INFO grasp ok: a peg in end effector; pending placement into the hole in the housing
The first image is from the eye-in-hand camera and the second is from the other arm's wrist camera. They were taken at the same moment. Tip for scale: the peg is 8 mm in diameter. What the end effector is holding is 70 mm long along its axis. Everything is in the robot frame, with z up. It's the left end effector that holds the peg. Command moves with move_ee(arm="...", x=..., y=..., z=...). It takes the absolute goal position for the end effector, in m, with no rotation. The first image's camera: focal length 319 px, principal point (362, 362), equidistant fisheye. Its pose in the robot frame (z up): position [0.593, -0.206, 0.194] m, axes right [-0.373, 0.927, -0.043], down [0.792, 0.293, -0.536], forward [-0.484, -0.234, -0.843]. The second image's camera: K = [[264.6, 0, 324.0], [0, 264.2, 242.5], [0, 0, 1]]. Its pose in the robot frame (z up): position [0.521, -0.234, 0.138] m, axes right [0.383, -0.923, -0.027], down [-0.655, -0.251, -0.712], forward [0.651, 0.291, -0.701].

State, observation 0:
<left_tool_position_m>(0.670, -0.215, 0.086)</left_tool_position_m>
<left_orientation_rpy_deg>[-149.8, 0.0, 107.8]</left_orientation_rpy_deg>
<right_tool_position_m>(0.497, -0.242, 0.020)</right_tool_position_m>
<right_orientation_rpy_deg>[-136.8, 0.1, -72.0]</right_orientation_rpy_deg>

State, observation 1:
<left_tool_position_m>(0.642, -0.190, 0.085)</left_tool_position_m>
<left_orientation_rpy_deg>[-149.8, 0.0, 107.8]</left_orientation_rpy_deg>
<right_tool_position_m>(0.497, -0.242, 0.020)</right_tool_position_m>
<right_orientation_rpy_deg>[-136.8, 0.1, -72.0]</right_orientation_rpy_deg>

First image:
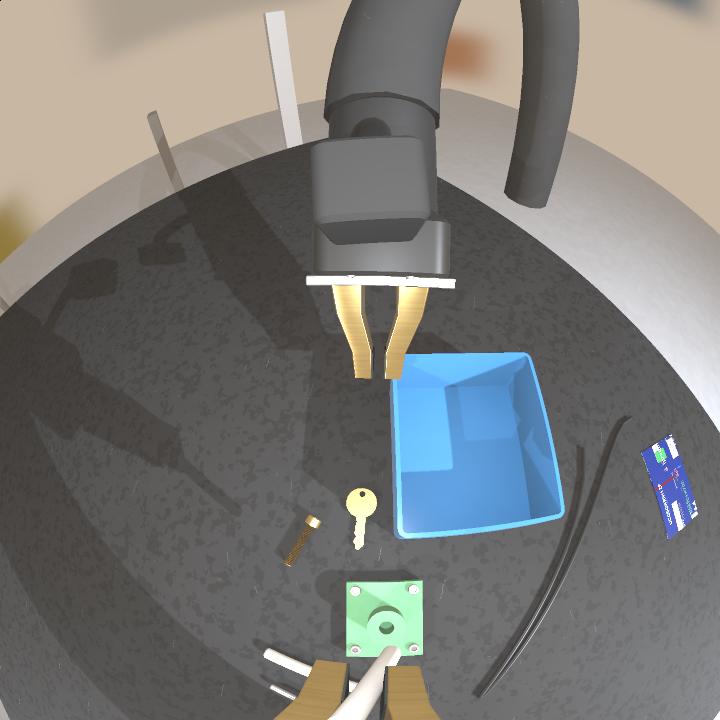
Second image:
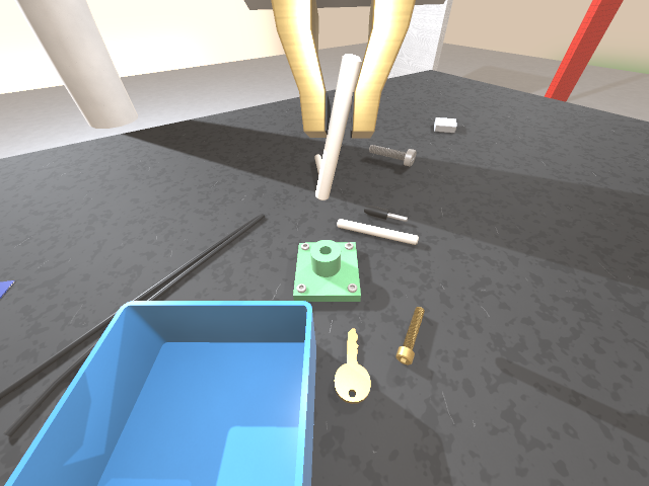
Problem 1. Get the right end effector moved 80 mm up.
move_ee(arm="right", x=0.497, y=-0.242, z=0.100)

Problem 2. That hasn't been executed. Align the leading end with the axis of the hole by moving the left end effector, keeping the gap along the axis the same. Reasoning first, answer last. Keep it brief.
Now at (0.642, -0.190, 0.085)
Move by (0.000, -0.001, 0.000)
x: 0.642 + 0.000 = 0.642
y: -0.190 - 0.001 = -0.191
z: 0.085 + 0.000 = 0.085
=> move_ee(arm="left", x=0.642, y=-0.191, z=0.085)
